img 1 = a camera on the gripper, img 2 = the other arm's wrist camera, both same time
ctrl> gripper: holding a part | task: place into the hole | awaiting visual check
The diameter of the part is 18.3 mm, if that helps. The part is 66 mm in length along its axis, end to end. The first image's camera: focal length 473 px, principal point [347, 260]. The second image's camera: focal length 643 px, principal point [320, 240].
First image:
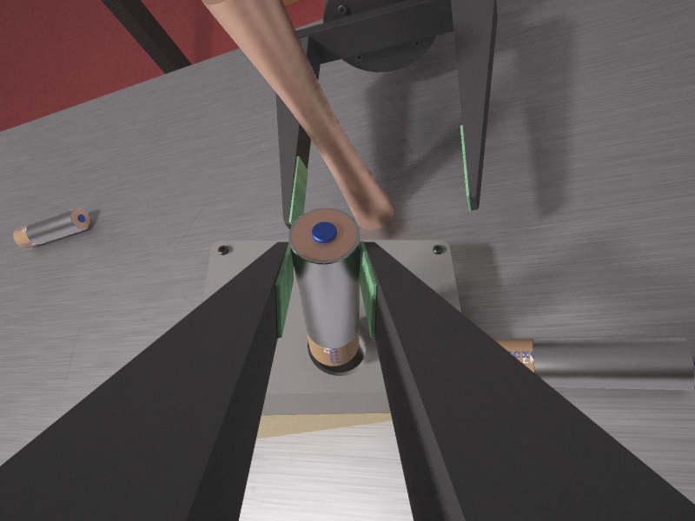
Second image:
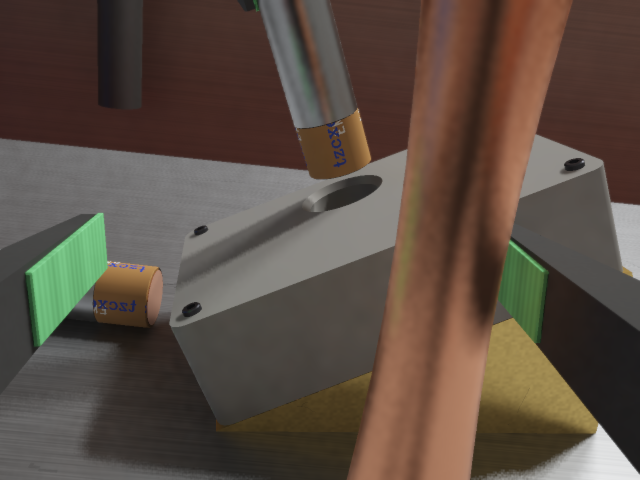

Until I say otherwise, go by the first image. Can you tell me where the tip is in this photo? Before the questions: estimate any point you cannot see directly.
[334, 342]
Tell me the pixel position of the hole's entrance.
[339, 344]
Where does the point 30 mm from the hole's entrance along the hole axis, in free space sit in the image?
[341, 308]
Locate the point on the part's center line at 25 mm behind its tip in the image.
[331, 310]
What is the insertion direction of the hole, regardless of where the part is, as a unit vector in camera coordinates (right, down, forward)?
[-0.04, 0.54, 0.84]
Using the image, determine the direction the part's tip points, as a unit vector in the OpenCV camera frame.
[0.02, 0.57, 0.82]
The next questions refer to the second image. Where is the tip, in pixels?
[340, 167]
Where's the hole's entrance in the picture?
[341, 192]
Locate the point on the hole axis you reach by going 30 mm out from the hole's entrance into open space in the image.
[307, 93]
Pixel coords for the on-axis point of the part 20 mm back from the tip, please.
[321, 100]
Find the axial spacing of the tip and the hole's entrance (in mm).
7
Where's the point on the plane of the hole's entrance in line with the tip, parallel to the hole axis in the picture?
[347, 188]
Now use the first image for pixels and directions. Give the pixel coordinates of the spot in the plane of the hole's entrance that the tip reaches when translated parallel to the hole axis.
[334, 349]
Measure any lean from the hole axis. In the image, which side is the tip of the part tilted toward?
Right
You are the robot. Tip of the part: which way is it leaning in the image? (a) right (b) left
a
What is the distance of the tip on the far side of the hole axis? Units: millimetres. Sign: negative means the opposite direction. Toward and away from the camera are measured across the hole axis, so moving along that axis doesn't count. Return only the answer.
-2
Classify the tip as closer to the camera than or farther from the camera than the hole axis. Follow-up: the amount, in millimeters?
2 mm closer
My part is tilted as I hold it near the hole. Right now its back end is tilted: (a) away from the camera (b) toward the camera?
a
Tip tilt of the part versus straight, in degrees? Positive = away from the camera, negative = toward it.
-2°
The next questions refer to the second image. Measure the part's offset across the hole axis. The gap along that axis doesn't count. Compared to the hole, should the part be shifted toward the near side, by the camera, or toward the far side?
Toward the near side, 2 mm.
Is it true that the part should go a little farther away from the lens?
No
